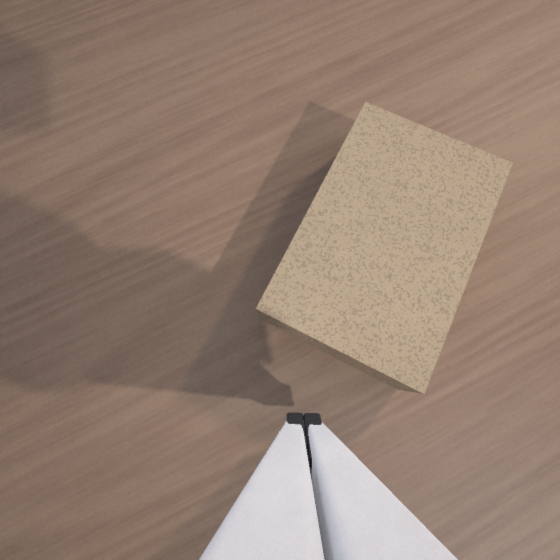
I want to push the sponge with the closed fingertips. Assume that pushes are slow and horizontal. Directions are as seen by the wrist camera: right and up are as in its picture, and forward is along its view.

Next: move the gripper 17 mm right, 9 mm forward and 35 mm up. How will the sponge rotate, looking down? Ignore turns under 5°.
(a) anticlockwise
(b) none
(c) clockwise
b

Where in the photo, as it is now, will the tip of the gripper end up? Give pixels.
(341, 330)

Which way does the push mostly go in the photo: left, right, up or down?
up

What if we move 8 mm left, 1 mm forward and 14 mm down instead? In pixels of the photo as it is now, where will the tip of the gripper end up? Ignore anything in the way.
(282, 454)

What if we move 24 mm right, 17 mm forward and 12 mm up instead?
(353, 380)
